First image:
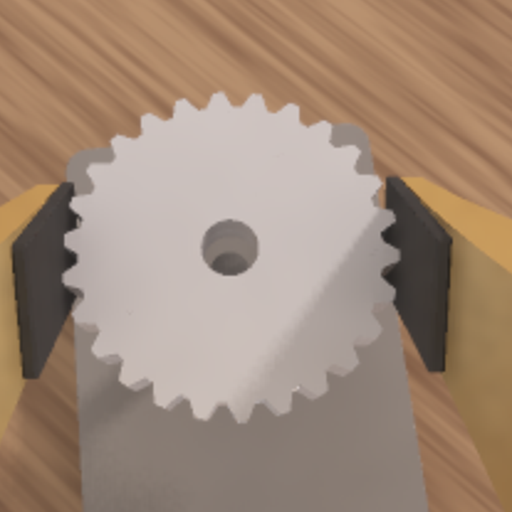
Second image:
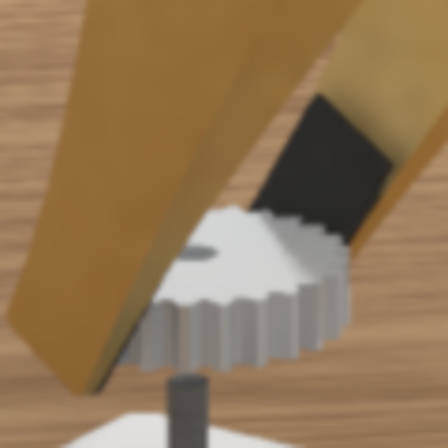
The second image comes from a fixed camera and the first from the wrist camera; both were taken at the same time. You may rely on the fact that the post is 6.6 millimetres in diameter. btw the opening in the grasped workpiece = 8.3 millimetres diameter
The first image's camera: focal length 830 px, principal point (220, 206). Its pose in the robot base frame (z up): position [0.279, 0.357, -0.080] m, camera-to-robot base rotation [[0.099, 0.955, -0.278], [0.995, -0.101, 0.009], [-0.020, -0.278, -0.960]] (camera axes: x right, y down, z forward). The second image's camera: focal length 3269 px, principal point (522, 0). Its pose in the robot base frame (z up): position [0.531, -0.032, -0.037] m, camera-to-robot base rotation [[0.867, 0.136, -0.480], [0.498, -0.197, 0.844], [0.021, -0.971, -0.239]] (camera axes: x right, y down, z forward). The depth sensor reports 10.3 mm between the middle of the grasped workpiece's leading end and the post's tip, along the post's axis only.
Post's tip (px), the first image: (229, 271)
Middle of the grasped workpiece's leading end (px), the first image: (230, 262)
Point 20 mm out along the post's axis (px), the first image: (228, 243)
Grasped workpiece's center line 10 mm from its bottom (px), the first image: (229, 248)
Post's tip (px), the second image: (187, 380)
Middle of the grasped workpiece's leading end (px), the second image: (192, 318)
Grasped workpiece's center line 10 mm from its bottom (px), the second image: (192, 256)
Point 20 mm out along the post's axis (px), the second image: (187, 257)
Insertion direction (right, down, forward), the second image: [-0.02, 0.97, 0.24]
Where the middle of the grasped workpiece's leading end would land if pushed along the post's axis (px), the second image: (192, 381)
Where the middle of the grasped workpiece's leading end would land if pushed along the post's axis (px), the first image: (230, 275)

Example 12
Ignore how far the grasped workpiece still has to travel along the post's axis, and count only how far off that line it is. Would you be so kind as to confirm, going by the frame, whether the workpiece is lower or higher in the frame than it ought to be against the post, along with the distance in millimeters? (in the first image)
Lower, 0.9 mm
